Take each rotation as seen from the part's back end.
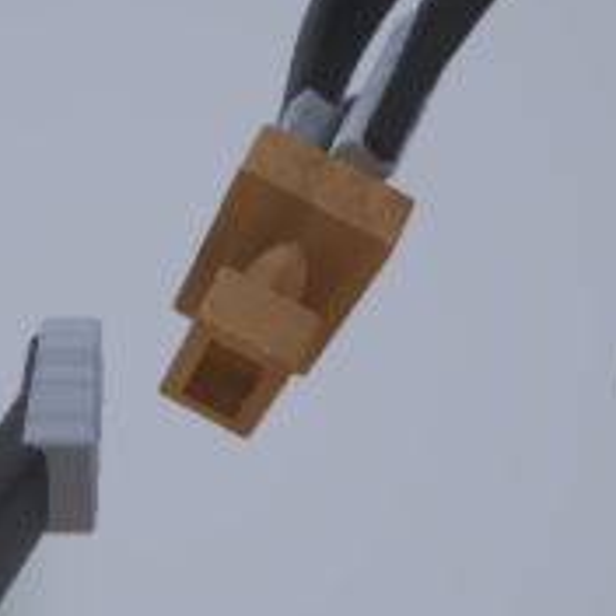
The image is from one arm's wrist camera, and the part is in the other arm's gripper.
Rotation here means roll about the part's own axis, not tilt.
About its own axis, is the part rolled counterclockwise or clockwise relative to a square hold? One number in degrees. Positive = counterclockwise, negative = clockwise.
-19
